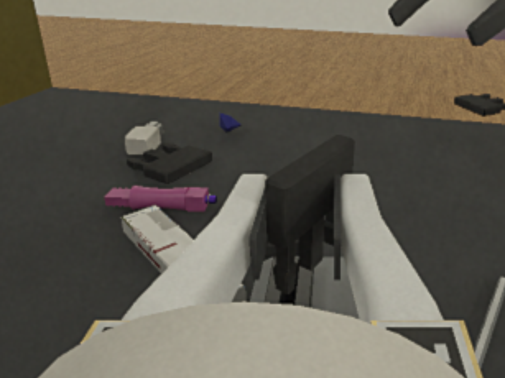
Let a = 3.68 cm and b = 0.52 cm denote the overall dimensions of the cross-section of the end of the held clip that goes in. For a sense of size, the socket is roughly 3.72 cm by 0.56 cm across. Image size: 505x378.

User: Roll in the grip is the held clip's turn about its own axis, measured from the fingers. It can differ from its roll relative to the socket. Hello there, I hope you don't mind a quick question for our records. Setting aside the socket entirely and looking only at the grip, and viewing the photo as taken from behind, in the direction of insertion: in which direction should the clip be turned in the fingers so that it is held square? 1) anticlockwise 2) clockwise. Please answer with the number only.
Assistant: 1

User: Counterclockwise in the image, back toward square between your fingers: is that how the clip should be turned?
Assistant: Yes

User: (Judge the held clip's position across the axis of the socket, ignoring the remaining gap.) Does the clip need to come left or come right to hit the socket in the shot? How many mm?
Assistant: Left, 8 mm

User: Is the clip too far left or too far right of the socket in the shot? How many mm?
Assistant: Right, 8 mm

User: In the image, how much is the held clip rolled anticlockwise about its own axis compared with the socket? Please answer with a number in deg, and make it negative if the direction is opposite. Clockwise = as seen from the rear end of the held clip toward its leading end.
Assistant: -30

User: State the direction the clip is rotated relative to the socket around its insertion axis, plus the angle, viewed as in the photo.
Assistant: clockwise, 30°

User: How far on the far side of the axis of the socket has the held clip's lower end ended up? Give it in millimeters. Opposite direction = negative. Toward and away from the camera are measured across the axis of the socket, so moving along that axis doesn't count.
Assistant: 3

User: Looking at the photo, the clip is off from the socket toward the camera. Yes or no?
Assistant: No

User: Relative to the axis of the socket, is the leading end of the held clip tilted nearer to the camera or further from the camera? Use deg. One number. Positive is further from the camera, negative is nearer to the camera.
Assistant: 1

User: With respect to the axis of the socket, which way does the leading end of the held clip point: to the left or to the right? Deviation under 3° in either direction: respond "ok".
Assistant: ok

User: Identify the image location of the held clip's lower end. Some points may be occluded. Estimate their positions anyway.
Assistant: (310, 263)

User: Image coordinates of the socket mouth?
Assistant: (287, 298)

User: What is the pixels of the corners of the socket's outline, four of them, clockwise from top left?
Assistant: (284, 264), (299, 264), (290, 339), (272, 339)

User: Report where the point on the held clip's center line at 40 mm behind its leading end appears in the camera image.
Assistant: (314, 157)

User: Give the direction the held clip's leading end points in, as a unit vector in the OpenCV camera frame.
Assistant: [-0.05, 0.91, 0.41]

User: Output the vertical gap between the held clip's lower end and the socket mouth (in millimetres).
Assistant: 12 mm

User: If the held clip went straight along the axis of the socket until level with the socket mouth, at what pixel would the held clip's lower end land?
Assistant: (310, 292)

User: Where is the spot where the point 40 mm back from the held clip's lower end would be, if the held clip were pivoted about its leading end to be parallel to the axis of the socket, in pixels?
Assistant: (310, 156)

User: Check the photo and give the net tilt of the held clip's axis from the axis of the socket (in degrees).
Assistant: 2°
